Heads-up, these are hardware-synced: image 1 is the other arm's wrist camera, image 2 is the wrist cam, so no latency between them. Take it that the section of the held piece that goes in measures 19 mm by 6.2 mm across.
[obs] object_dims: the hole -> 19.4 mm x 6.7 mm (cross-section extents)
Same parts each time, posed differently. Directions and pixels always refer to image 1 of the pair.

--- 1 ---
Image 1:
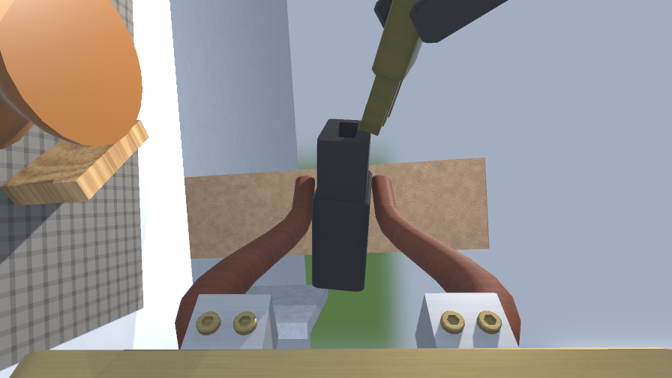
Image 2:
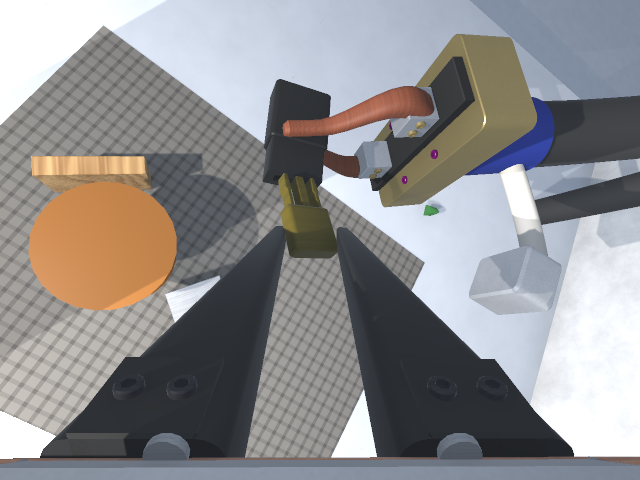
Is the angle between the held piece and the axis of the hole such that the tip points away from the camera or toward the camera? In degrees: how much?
Away, 14°
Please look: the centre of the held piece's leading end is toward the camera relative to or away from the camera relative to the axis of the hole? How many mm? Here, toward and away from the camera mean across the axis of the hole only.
Toward, 0.1 mm
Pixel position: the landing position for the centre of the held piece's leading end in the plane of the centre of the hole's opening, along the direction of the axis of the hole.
(374, 130)
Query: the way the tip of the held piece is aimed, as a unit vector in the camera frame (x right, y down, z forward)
[-0.24, 0.76, 0.60]

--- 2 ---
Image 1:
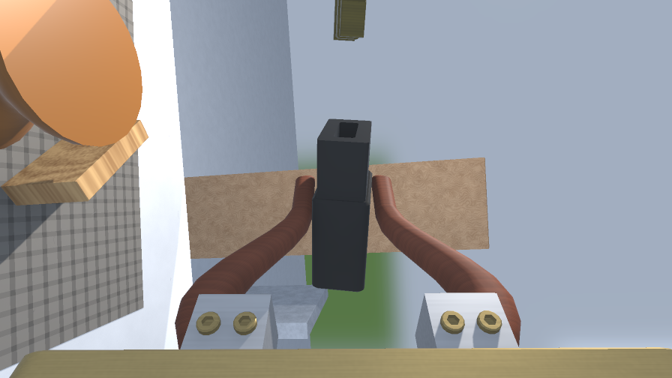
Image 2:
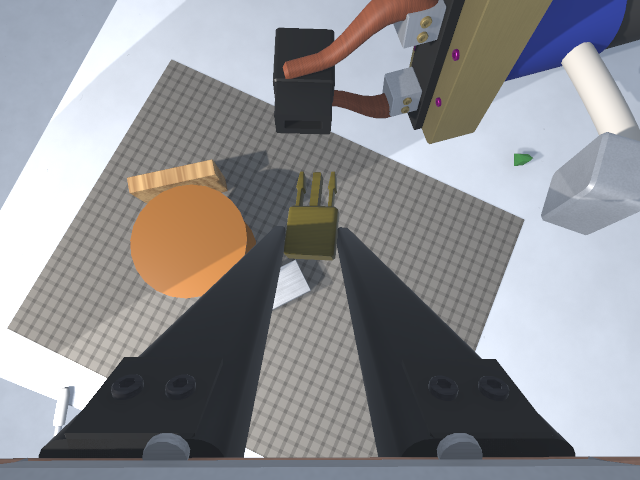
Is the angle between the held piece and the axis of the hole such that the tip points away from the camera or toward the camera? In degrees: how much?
Toward, 5°
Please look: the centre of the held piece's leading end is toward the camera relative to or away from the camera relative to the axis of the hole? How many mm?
Toward, 7.8 mm
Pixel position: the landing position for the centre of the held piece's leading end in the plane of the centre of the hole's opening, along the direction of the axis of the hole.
(344, 135)
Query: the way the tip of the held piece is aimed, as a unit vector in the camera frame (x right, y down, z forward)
[-0.04, 0.95, 0.31]

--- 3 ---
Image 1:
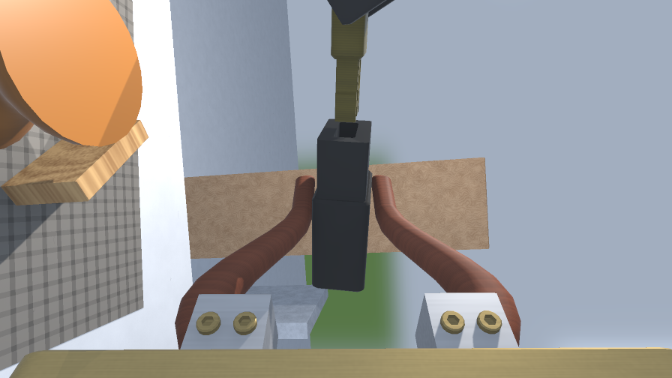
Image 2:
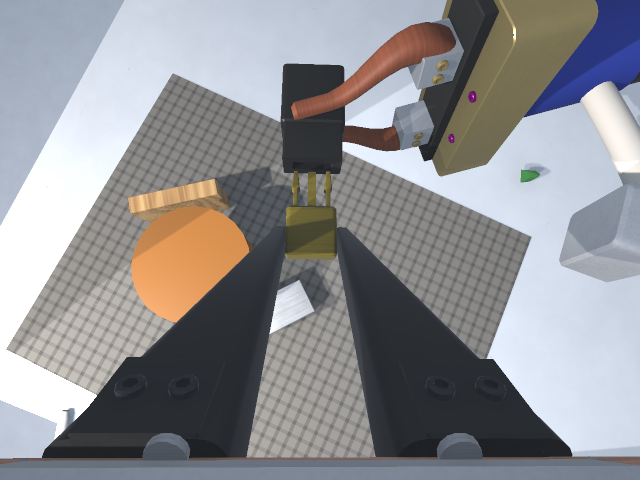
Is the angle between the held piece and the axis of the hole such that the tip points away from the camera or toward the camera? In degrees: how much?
0°
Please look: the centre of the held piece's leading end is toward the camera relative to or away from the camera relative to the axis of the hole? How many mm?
0.0 mm
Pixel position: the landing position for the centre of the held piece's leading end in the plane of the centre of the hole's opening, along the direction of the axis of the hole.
(346, 129)
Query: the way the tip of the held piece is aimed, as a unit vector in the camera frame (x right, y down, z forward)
[-0.03, 0.92, 0.40]
